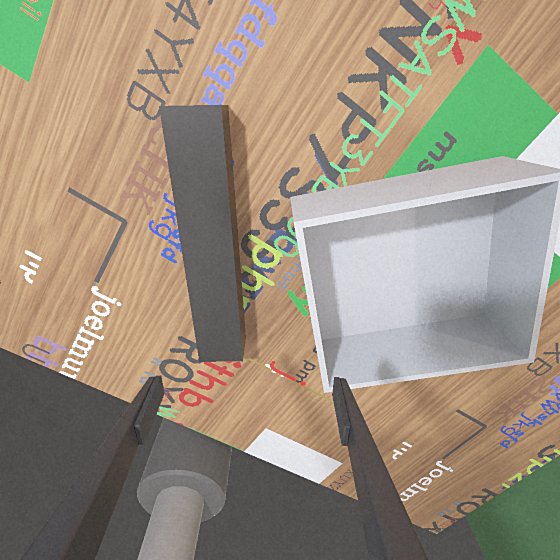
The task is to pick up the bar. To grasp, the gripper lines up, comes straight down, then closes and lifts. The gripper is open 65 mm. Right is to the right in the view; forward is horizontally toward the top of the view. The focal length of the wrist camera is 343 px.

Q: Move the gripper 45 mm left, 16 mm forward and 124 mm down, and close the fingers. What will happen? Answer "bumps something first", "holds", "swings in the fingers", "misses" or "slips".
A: holds

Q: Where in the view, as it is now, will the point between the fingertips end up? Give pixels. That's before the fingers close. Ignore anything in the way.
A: (195, 236)

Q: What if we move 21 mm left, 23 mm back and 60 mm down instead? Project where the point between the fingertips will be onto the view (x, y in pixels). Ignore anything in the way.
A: (221, 339)

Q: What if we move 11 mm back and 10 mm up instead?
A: (247, 427)

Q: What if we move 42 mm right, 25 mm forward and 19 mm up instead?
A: (379, 367)

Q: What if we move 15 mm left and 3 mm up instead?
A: (207, 391)
